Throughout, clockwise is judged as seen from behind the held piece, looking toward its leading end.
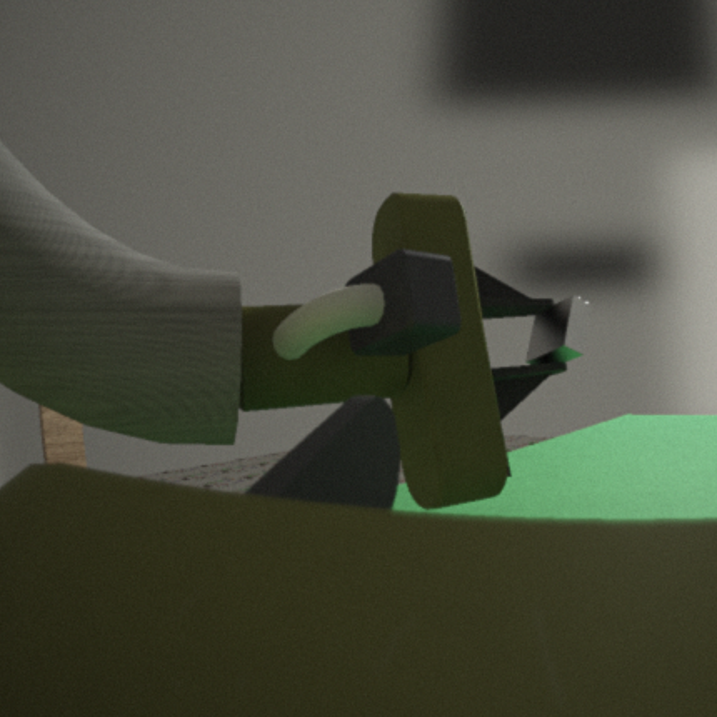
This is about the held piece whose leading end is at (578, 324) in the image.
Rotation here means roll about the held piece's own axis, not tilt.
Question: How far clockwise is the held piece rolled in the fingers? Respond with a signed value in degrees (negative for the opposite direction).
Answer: -26.1

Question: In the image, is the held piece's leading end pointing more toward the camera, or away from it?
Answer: toward

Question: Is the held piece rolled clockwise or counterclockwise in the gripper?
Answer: counterclockwise
